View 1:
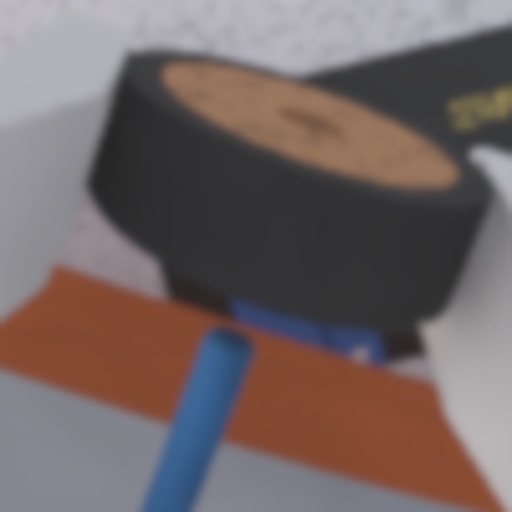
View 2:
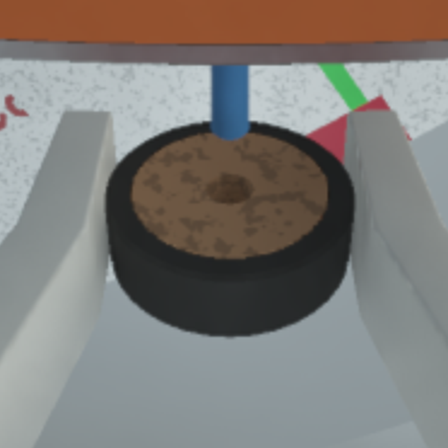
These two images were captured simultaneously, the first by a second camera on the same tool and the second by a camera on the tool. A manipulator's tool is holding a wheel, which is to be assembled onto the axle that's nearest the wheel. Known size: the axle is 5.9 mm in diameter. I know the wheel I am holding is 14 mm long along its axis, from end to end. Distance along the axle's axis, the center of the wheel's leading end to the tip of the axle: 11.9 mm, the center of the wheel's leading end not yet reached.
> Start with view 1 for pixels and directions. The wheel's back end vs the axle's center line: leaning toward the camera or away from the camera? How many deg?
0°
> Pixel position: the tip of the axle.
(232, 335)
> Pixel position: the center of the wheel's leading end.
(268, 240)
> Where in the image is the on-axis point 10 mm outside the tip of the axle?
(262, 255)
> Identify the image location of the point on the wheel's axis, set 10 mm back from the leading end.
(299, 155)
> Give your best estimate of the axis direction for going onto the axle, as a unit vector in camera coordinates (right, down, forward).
[-0.32, 0.93, 0.15]
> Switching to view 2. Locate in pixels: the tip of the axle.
(229, 131)
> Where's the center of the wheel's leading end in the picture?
(229, 188)
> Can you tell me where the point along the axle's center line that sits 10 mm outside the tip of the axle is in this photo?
(229, 180)
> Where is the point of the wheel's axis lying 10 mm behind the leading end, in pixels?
(229, 231)
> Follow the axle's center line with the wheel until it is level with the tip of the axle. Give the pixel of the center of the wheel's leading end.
(229, 131)
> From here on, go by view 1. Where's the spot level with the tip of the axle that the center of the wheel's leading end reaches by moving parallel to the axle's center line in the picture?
(232, 335)
